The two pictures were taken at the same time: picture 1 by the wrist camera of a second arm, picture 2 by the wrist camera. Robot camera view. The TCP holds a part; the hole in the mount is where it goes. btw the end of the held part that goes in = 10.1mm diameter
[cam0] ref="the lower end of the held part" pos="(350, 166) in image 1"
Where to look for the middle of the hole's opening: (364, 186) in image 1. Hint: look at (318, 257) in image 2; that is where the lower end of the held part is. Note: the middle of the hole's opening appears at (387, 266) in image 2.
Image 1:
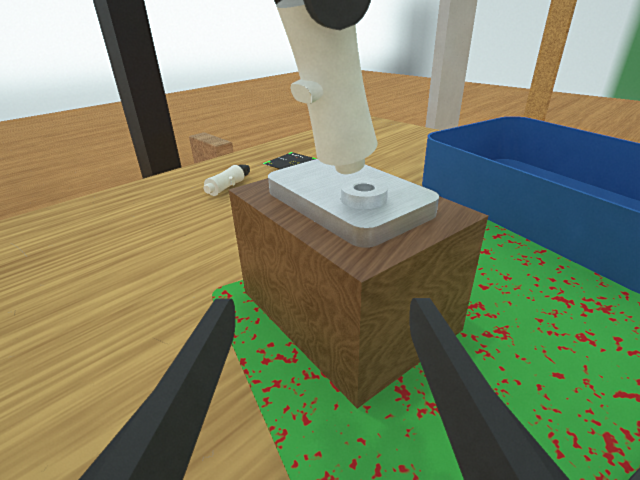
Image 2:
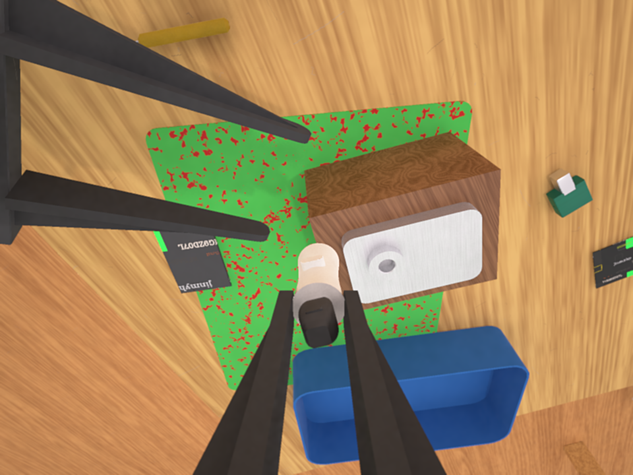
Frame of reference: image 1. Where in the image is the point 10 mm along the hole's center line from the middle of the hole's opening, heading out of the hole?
(364, 167)

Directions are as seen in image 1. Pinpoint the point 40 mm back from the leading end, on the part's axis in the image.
(323, 37)

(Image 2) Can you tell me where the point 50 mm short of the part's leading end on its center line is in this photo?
(318, 307)

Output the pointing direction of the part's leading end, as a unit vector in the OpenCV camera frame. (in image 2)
[0.00, -0.31, 0.95]

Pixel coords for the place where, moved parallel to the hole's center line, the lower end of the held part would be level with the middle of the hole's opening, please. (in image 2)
(314, 226)

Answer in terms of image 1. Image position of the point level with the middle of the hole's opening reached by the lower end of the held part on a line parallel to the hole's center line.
(349, 245)

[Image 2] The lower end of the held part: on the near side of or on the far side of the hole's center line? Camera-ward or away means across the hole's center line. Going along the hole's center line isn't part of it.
near side

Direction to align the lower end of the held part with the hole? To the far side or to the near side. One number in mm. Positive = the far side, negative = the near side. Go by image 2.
+42.3

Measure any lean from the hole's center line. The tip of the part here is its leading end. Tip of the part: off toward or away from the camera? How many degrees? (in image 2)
Away, 15°

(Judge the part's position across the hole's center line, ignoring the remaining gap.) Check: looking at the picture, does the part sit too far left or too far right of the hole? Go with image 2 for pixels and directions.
Too far left

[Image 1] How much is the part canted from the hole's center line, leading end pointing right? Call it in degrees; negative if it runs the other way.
+11

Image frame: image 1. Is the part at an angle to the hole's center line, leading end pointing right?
yes

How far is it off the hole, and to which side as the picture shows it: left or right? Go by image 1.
5.7 mm to the left

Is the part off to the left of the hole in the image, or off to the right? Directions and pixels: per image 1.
It's off to the left.
